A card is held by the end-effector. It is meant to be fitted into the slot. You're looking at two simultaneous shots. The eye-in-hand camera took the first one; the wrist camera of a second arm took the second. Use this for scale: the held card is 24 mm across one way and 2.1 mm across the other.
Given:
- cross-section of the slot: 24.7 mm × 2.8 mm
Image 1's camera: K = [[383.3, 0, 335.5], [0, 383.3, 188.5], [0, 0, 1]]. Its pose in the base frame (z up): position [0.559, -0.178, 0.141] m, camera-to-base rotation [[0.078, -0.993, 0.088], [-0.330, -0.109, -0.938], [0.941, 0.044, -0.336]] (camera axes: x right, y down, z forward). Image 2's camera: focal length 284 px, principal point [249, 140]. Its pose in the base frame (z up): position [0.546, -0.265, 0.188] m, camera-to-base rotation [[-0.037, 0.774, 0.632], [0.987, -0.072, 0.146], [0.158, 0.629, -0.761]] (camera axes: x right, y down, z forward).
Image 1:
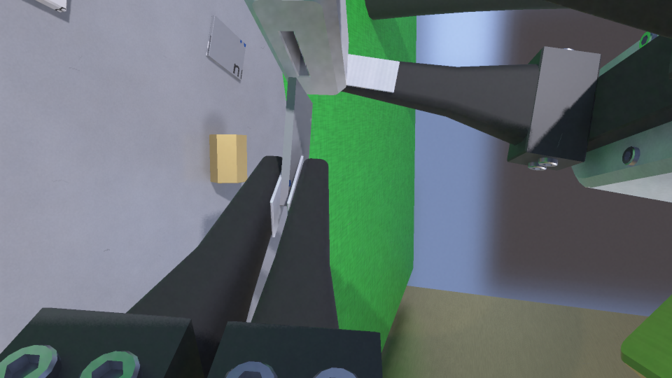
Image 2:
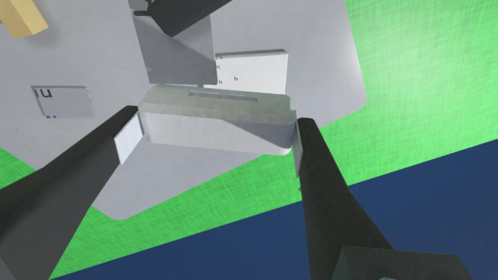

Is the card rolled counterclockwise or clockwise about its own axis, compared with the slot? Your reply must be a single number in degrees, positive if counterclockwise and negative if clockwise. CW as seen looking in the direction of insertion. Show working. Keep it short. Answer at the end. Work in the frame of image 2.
Across its leading end, its midline runs from [150, 82] to [217, 83]
Matched to the slot, that would run from [151, 81] to [217, 84]
So it's rolled about 2° counterclockwise
Answer: 2
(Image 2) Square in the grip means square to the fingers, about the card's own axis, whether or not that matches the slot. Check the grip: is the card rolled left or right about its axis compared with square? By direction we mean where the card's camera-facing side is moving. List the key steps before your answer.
Across its leading end, its midline runs from [150, 82] to [217, 83]
Square in the fingers, that would run from [152, 81] to [216, 85]
So it's rolled about 5° right
Answer: right
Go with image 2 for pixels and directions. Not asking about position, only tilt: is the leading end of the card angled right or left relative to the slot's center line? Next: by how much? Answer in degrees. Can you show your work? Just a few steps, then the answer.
Leading end at [183, 83]
10 mm back along its center line: [178, 56]
If it were straight, that would be at [180, 56]
The difference has a component of 1.5 px left
At about 3.08 px/mm, that's 1.5 / 3.08 = 0.5 mm
Its tail end leans asin(0.5 / 10) = 3° that way, so its leading end points right
Answer: right, 3°
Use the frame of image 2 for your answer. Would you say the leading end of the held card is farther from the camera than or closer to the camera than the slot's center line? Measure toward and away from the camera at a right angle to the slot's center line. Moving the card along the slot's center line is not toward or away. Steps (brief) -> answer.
Image 2: leading end at [183, 83], slot at [223, 95]
Image 1: leading end at [301, 91], slot at [296, 57]
Let g be the gap along the axis, d the offset away from image 2's camera, and s the offset to the right in image 2
s ≈ -13.5 mm
In image 2 it looks 4.7 mm out along the axis: 0.85 g + 0.52 d + 0.04 s = 4.7
In image 1 it looks 2.2 mm across the axis (right is positive): -0.89 d - 0.45 s = 2.2
Solving: g = 3.5 mm, d = 4.4 mm
Answer: farther
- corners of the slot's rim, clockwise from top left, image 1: [279, 31], [292, 32], [309, 77], [299, 76]
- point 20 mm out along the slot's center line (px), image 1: [290, 138]
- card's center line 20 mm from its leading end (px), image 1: [296, 162]
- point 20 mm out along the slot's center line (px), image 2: [221, 40]
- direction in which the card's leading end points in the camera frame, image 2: [0.02, 0.77, 0.63]
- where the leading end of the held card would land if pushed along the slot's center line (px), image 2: [184, 91]
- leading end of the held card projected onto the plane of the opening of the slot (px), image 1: [302, 79]
